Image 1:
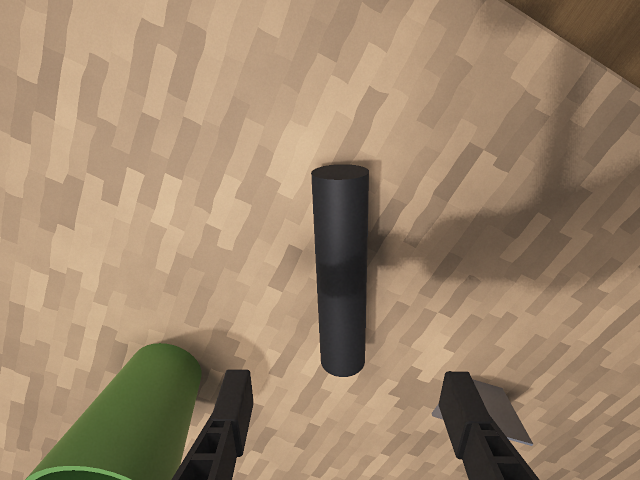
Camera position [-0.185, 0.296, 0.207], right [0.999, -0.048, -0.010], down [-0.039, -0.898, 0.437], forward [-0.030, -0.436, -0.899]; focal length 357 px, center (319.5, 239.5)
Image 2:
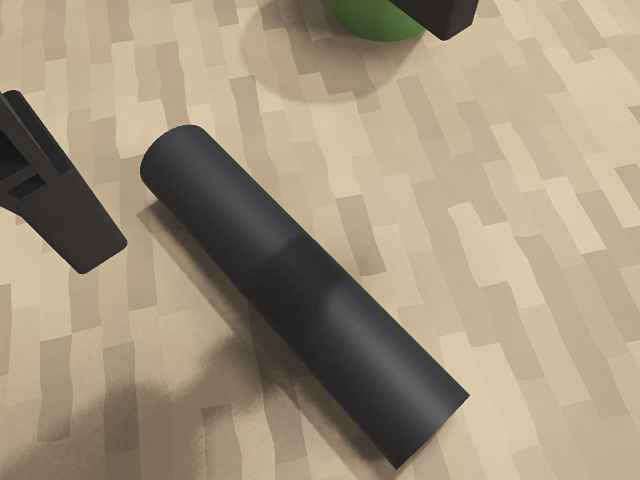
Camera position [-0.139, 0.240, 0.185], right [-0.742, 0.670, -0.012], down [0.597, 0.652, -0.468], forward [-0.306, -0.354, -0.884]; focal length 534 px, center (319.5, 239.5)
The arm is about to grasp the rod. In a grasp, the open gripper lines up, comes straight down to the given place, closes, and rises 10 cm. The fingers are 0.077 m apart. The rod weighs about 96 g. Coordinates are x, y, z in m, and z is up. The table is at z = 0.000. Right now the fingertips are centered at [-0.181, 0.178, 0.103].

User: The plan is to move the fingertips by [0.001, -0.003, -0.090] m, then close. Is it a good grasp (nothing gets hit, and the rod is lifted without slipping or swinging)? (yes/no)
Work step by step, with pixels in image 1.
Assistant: Open fingertips: [280, 276] and [401, 277]
Their height above the table: 0.013 m
Way in: clear.
The fingers overlap it by 0.019 m from their tips.
Width at the pads: 0.031 m
Once gripped, the pads press on it head-on.
Weight: about 96 g
Center of mass: [341, 278], 0.001 m horizontally from the middle of where it's gripped
The pads can hold that.
Answer: yes
